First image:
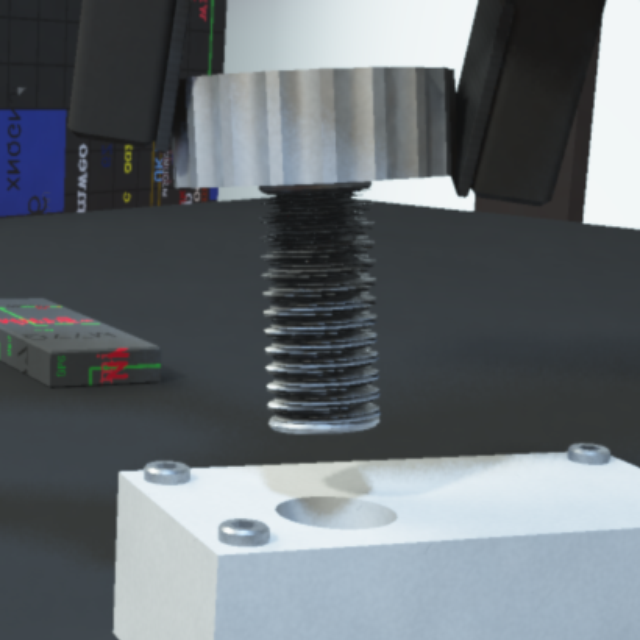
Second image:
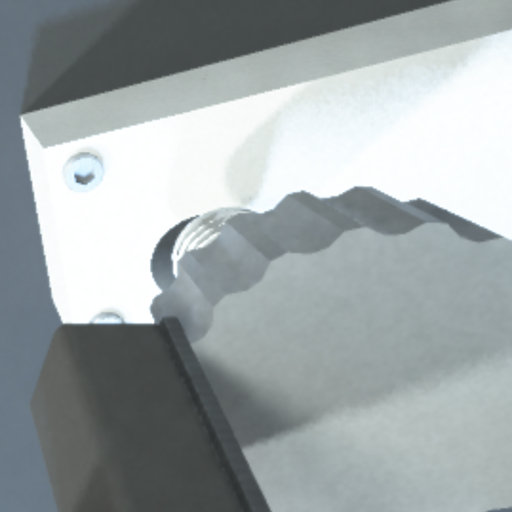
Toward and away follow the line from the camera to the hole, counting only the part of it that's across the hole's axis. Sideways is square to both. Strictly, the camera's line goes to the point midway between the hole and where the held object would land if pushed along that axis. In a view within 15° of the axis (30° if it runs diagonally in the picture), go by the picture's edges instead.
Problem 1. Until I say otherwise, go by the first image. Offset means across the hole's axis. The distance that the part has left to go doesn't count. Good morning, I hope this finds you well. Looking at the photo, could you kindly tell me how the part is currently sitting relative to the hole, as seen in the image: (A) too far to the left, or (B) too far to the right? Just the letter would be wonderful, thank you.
A
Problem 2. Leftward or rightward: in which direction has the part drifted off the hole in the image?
Leftward
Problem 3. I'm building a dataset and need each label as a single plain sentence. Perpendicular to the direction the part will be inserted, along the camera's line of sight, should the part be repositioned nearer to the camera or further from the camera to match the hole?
It should be repositioned nearer to the camera.
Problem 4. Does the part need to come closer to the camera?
Yes.
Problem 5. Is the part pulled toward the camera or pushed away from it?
pushed
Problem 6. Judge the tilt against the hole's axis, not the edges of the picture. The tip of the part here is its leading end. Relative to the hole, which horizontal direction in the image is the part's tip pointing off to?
Right
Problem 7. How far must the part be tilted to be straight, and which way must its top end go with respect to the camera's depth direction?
3.1 degrees, top end toward the camera
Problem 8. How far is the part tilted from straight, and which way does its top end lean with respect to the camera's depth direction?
3.1 degrees, top end away from the camera
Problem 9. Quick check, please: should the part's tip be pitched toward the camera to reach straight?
No
